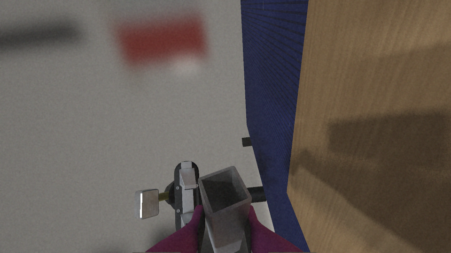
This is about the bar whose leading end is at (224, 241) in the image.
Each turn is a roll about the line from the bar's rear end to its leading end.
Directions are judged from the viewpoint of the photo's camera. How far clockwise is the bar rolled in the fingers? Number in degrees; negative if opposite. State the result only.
-22.8
